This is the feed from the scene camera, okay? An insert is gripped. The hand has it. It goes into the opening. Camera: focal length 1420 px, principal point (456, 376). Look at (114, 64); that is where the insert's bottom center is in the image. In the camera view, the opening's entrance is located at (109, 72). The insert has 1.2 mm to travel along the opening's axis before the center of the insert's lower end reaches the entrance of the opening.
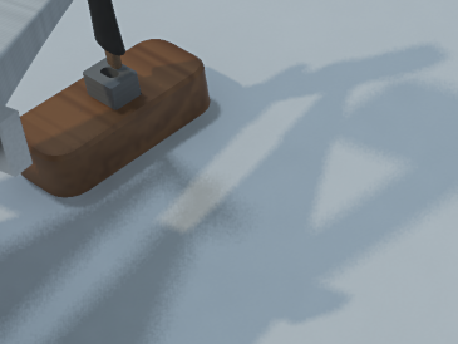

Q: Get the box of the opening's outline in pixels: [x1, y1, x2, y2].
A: [100, 66, 118, 77]

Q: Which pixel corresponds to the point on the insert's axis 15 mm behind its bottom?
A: (103, 18)

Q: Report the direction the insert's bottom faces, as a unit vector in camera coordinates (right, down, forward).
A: [0.00, 0.60, 0.80]

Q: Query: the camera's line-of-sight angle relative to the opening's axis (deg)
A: 55 degrees

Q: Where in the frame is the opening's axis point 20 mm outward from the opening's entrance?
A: (94, 7)

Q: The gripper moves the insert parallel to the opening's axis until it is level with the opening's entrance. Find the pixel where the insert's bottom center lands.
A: (115, 67)

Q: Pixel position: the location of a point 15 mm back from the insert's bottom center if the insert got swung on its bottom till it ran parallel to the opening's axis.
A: (103, 15)

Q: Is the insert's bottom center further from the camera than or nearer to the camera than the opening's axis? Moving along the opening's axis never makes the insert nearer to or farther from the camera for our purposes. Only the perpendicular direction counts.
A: further

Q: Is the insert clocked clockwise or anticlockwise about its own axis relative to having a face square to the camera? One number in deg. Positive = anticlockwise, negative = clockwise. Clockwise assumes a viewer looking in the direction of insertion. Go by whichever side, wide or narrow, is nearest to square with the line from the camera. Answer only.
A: +26

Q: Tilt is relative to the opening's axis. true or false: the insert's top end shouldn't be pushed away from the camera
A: false

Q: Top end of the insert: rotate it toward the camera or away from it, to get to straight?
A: Away

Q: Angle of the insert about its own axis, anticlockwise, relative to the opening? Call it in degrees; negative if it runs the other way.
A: -8

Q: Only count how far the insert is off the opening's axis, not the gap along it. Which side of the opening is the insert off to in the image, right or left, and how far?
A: Right, 1.8 mm

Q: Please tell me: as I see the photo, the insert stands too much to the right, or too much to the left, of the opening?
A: Too much to the right
